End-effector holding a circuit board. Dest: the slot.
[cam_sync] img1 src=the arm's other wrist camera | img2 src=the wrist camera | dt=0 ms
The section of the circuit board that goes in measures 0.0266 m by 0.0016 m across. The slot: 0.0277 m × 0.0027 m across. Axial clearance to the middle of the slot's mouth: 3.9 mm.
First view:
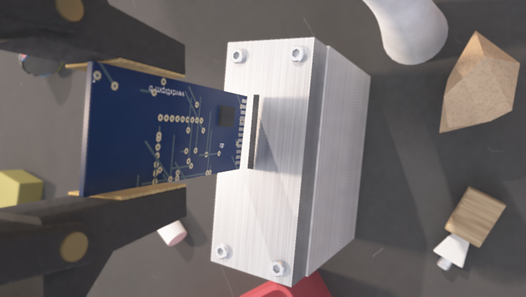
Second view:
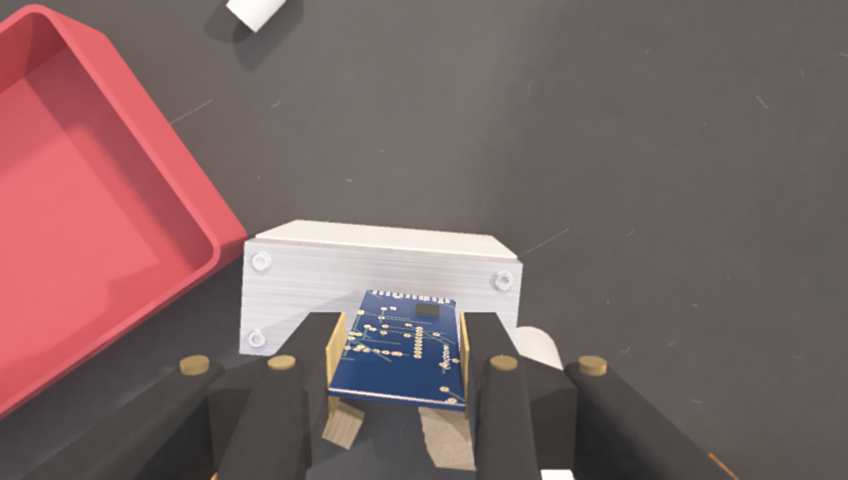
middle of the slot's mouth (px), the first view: (253,131)
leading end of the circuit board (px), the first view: (241,132)
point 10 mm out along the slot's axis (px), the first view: (238,130)
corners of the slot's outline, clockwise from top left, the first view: (253,94), (259,94), (253,169), (247,168)
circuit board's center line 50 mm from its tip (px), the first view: (141,130)
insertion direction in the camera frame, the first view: [0.50, 0.00, 0.87]
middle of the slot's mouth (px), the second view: (411,302)
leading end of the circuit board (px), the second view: (410,296)
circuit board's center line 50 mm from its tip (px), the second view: (401,367)
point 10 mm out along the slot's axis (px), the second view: (411,309)
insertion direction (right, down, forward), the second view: [-0.01, -0.11, 0.99]
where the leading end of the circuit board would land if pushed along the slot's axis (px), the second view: (410,294)
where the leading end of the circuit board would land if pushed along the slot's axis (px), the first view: (247,133)
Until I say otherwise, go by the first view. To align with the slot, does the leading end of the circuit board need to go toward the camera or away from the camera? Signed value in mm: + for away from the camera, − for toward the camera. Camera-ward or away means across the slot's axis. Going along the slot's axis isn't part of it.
-2.5
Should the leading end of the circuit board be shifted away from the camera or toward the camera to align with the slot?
toward
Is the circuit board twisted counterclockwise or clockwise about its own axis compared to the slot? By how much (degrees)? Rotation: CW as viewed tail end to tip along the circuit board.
clockwise, 2°
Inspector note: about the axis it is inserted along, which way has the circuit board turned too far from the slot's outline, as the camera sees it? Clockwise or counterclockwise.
clockwise
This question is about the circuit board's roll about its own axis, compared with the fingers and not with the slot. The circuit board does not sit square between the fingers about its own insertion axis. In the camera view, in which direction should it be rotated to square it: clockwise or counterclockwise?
Counterclockwise
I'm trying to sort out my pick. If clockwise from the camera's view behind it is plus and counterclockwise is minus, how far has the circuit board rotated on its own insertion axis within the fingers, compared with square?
7°
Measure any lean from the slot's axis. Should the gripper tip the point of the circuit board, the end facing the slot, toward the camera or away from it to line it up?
Toward the camera
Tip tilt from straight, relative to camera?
6° away from the camera.
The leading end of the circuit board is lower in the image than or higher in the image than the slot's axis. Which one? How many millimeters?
lower, 0.6 mm
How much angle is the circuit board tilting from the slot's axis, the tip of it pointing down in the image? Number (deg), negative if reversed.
-1
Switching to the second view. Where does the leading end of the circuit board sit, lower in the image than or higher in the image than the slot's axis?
higher
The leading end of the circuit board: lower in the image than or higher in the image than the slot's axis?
higher
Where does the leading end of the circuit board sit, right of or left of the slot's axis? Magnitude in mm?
left, 0.4 mm
